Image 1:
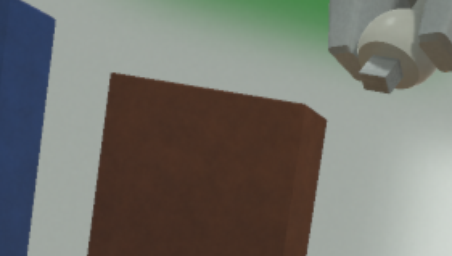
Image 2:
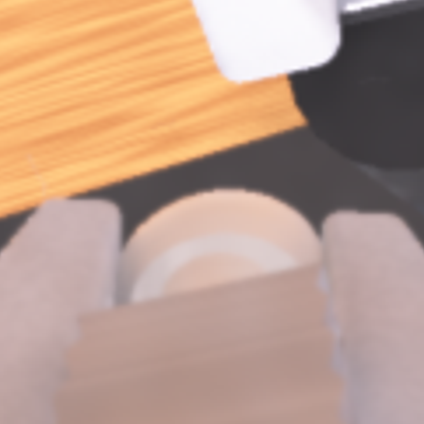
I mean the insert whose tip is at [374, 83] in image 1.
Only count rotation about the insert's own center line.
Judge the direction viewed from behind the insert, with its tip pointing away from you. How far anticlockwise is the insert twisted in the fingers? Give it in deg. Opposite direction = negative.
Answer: 16
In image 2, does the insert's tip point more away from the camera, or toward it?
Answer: away
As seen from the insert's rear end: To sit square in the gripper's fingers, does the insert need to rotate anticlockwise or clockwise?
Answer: clockwise
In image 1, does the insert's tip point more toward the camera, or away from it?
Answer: toward
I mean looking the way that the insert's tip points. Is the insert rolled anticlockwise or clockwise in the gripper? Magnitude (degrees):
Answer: 16 deg anticlockwise
